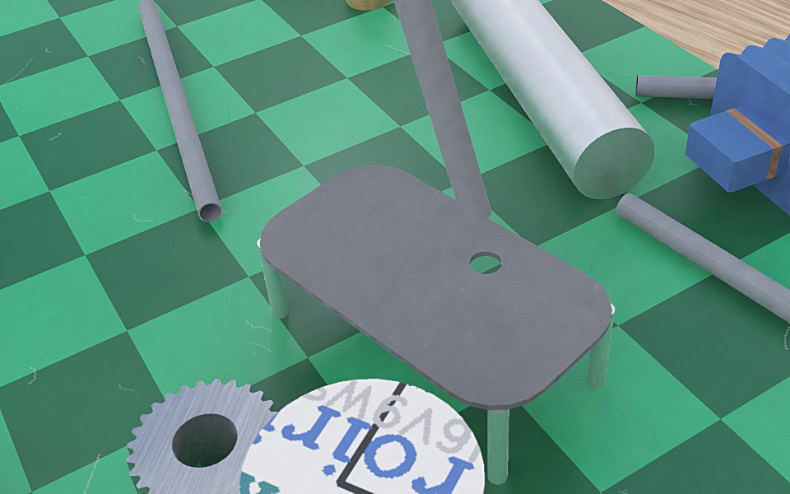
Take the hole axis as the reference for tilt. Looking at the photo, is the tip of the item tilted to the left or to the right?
To the right.

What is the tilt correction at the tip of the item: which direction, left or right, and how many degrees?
Left, 13°

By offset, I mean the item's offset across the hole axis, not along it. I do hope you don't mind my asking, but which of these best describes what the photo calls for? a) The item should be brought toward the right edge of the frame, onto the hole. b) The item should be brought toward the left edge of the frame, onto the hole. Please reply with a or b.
a

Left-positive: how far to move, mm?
-2.3 mm

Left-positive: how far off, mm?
2.3 mm

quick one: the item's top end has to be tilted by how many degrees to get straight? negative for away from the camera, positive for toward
+5°
